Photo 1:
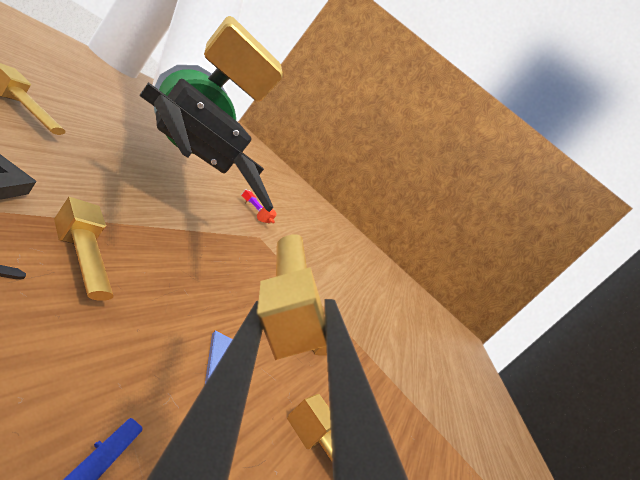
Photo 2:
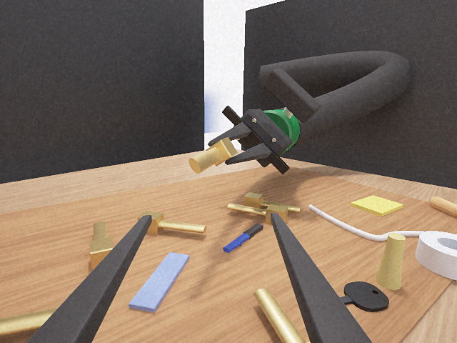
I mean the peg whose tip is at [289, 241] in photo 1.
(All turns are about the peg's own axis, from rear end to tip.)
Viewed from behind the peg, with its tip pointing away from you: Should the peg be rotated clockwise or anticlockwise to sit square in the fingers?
Clockwise
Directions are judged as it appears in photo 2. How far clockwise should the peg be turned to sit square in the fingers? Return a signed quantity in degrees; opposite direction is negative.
-14
